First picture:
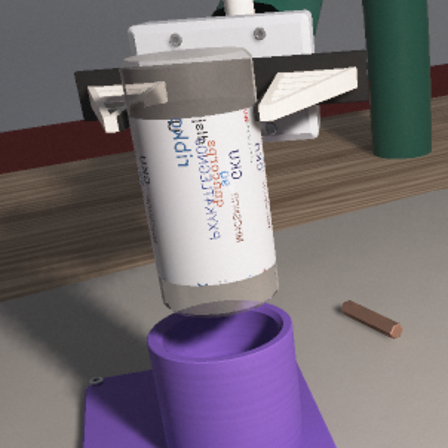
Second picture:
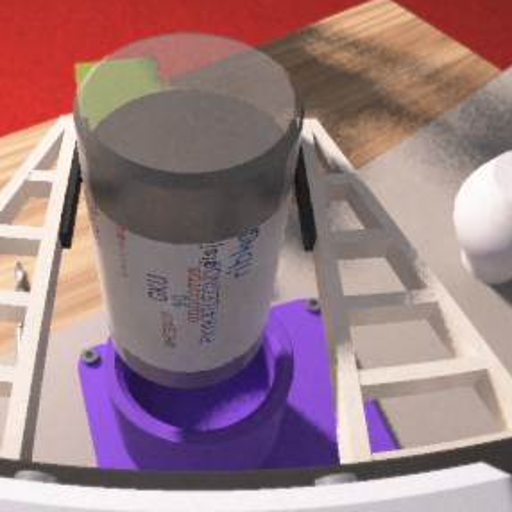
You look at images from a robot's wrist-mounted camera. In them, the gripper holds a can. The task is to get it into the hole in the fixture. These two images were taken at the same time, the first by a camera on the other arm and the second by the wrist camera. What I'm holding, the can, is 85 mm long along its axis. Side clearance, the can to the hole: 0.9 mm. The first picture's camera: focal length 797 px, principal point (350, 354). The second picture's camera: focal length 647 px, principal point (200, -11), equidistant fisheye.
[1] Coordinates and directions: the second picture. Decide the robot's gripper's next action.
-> Move the can 3.3 mm right and 4.3 mm closer to the camera. Then push it straight in.
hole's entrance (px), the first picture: (220, 328)
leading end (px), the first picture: (221, 296)
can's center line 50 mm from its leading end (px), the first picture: (201, 161)
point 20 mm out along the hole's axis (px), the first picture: (212, 280)
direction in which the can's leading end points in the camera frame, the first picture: [0.07, 0.90, 0.44]
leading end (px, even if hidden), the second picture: (186, 322)
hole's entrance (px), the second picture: (198, 359)
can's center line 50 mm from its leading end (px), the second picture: (187, 213)
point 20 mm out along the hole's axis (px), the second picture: (199, 326)
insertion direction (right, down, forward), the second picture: [-0.01, 0.86, 0.50]
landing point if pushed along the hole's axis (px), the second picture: (187, 346)
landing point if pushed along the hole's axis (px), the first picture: (227, 332)
